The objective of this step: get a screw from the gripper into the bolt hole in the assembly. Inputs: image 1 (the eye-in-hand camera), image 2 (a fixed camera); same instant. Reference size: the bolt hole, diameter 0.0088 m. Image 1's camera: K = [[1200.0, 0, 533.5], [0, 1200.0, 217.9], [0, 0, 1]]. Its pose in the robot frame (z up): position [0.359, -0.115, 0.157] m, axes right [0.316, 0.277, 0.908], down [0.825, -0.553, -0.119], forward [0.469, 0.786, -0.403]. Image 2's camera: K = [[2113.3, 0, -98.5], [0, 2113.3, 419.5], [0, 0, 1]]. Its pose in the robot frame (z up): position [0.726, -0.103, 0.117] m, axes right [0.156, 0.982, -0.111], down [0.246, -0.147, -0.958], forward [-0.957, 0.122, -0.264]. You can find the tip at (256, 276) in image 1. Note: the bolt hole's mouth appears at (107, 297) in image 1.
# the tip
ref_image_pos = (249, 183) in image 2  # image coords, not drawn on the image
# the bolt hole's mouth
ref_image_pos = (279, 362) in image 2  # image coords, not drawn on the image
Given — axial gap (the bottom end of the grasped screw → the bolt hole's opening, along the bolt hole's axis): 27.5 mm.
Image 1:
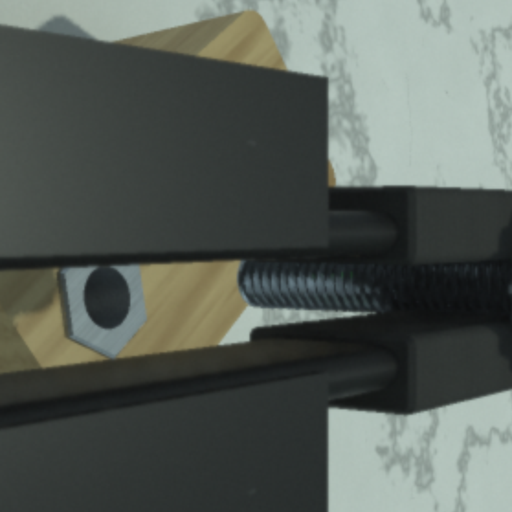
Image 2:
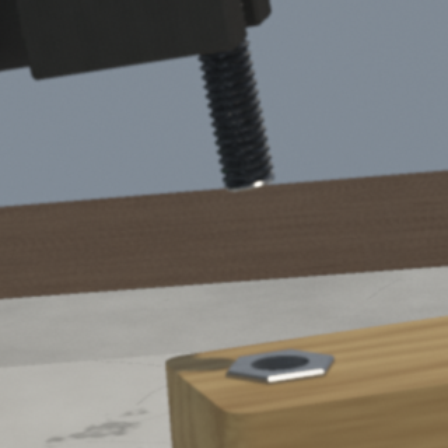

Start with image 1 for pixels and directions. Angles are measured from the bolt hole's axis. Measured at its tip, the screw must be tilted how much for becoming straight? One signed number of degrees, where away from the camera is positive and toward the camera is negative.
-5°

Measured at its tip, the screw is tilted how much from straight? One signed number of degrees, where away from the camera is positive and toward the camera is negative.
+5°

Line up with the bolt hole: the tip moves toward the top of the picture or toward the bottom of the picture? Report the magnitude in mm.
0 mm

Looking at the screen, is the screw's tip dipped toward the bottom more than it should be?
No

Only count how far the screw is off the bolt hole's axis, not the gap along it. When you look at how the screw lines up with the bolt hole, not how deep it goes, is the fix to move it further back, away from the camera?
Yes

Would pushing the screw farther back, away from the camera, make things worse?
No
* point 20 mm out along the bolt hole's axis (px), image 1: (223, 283)
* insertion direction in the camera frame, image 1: [-0.91, 0.12, 0.40]
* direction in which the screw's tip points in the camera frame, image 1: [-0.87, 0.00, 0.49]
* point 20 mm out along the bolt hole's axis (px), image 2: (271, 233)
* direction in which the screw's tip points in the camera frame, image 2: [0.24, 0.91, 0.32]
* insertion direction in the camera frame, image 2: [0.11, 0.96, 0.26]
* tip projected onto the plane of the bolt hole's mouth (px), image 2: (262, 362)
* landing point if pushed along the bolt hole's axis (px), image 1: (92, 296)
